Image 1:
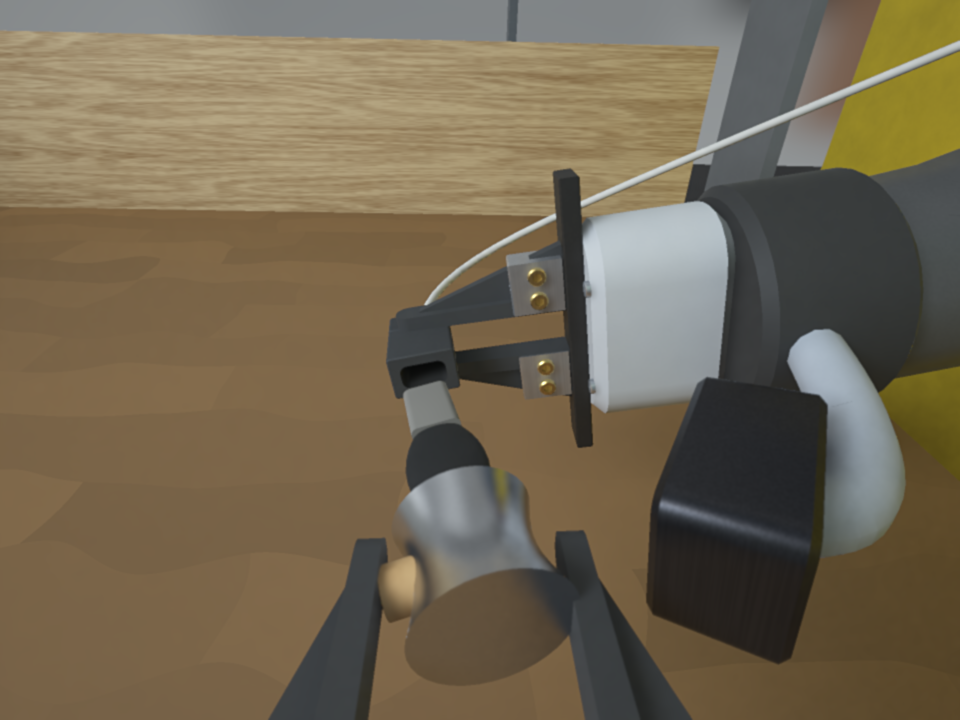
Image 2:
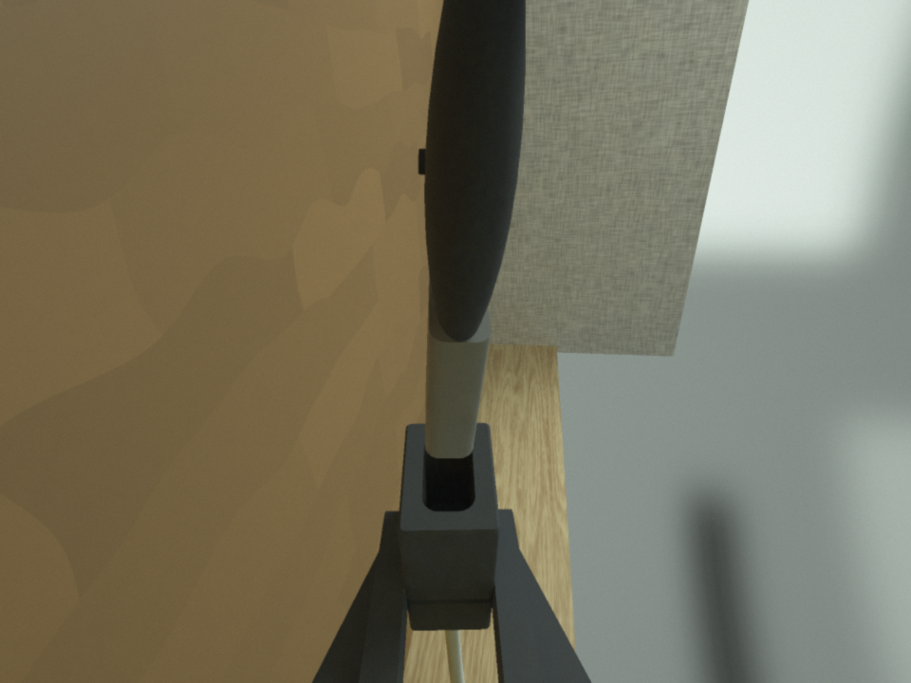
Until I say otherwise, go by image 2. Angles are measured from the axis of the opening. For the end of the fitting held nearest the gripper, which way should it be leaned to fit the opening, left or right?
left
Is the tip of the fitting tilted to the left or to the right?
The tip is tilted to the left.
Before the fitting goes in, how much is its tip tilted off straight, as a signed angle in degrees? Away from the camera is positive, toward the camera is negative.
+7°
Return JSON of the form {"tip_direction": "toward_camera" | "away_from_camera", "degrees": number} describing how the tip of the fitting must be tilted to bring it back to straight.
{"tip_direction": "toward_camera", "degrees": 7}
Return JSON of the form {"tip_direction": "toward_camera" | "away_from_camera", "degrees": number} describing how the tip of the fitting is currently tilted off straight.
{"tip_direction": "away_from_camera", "degrees": 7}
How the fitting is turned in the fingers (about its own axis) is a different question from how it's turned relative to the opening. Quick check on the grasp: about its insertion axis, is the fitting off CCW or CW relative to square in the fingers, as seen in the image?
CCW
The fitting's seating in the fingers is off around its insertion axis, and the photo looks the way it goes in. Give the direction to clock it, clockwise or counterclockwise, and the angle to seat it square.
clockwise, 10°
